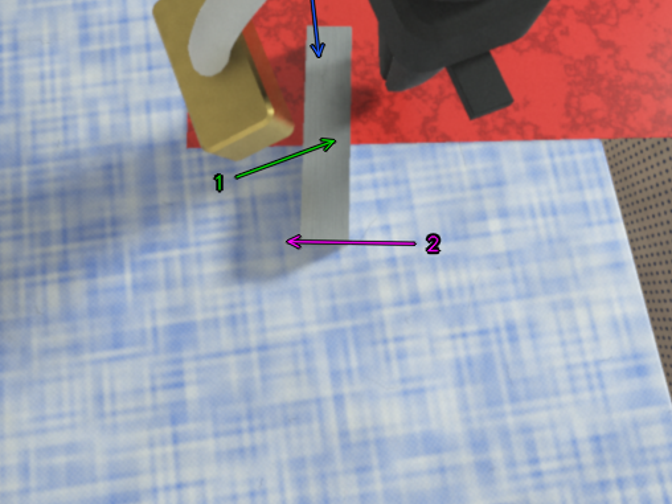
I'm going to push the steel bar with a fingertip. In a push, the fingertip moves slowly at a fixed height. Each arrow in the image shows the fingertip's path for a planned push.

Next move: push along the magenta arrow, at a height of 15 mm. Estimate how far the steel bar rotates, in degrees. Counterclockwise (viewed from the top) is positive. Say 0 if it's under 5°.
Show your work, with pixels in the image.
The push goes from (414, 243) to (288, 241).
In the image, it goes mostly left.
The center of mass is at (327, 135).
The push's line passes below the center of mass.
Pushing left, below the center of mass, turns it clockwise.
Answer: -29
